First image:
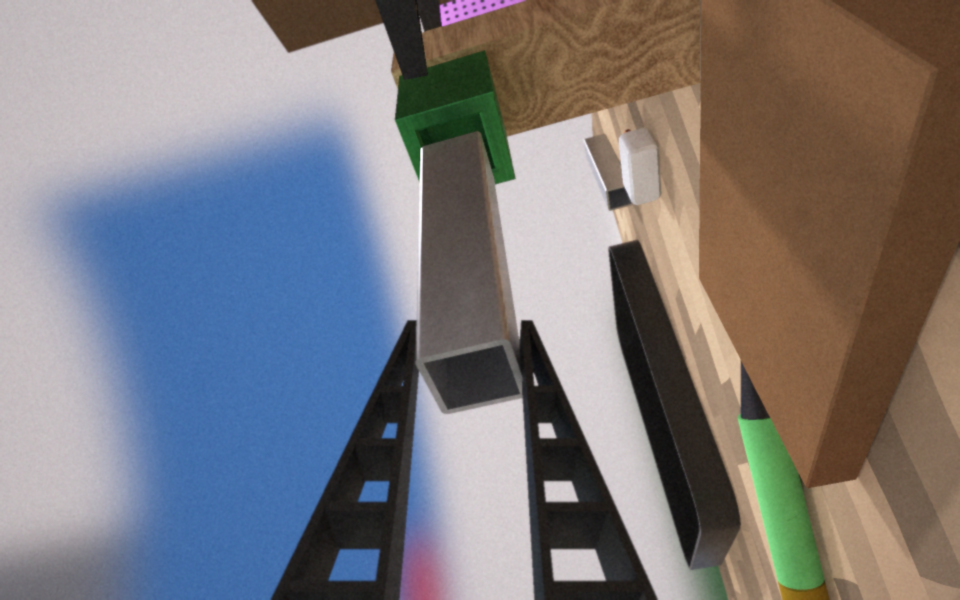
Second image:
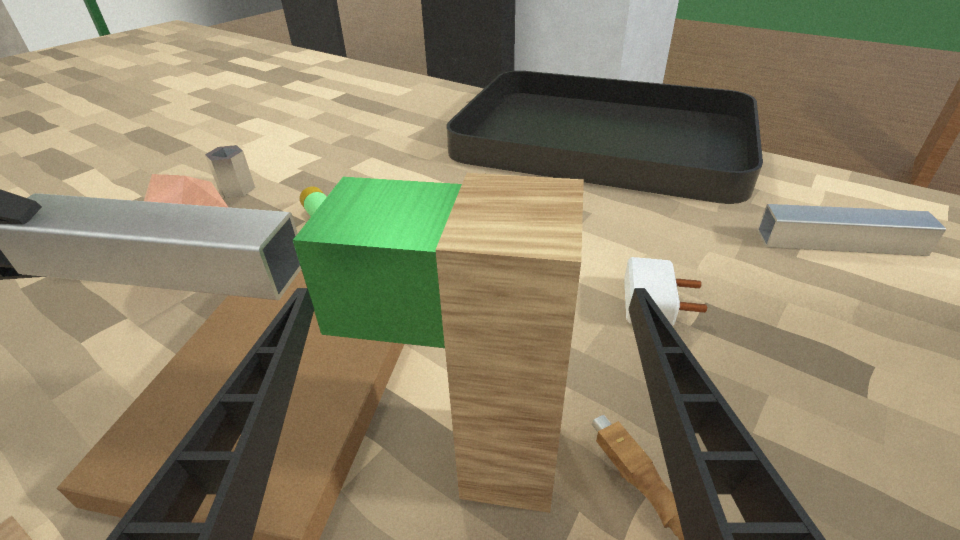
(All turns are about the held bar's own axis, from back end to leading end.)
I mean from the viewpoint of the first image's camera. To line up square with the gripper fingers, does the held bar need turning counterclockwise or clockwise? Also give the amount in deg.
clockwise, 15°
